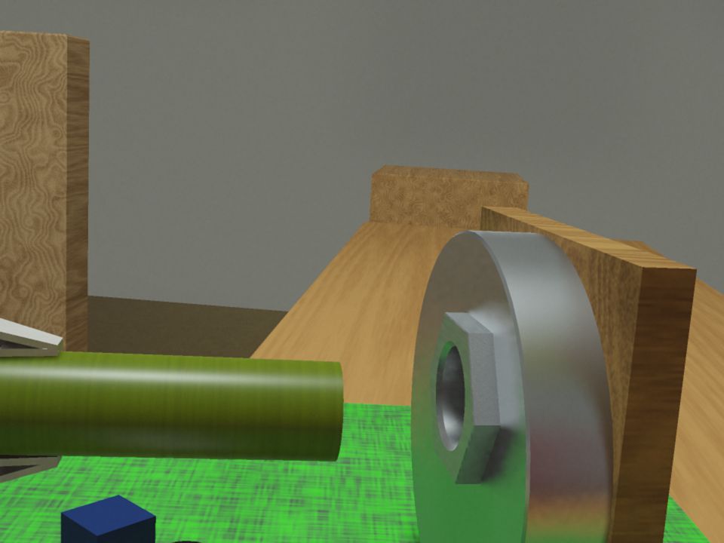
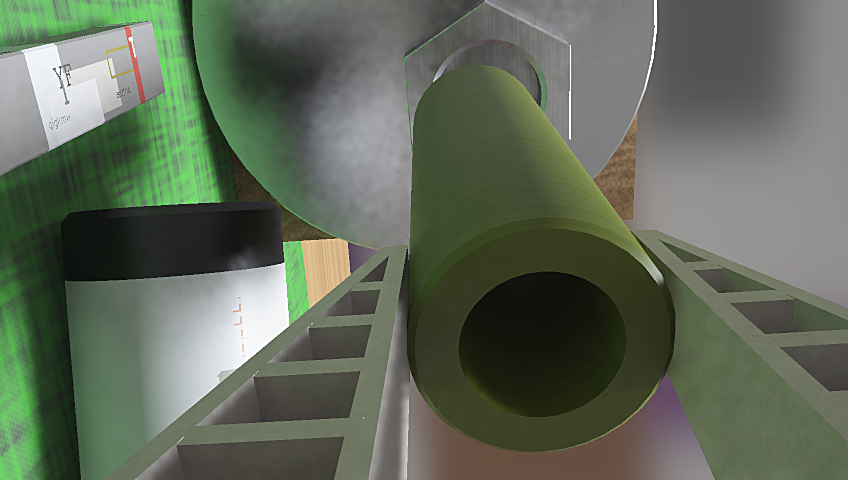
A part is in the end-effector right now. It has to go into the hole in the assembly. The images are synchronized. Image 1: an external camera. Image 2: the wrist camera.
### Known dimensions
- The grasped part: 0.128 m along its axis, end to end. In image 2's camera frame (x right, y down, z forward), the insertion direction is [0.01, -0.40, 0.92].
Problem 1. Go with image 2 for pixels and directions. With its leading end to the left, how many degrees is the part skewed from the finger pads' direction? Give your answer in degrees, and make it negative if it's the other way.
1
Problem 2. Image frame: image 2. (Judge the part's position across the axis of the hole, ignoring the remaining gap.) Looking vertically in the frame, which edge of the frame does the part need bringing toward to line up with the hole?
The bottom edge
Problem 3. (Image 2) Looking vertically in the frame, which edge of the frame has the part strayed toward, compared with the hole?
The top edge
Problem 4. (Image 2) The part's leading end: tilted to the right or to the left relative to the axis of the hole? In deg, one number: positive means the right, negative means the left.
-1
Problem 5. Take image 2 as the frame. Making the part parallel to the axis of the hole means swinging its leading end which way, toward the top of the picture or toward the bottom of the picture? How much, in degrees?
1° up
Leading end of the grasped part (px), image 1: [336, 411]
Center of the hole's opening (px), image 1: [449, 395]
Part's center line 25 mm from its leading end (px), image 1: [270, 409]
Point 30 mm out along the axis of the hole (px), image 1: [372, 395]
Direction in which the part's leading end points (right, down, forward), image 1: [0.99, 0.05, 0.15]
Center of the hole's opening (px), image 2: [488, 99]
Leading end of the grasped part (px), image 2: [475, 128]
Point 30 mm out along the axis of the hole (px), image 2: [495, 121]
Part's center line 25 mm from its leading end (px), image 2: [482, 150]
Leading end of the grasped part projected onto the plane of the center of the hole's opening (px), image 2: [468, 96]
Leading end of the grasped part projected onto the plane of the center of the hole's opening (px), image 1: [446, 411]
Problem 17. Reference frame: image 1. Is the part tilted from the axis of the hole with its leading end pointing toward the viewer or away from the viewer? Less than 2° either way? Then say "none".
none
